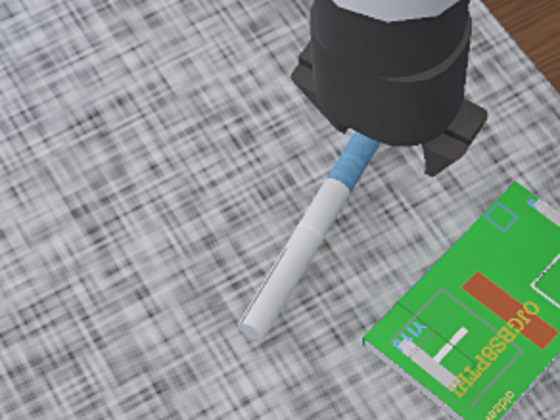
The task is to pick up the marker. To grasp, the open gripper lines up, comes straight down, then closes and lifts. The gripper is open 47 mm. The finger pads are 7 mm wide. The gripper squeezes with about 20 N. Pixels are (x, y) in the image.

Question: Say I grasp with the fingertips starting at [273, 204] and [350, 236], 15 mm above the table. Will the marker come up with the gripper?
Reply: No.
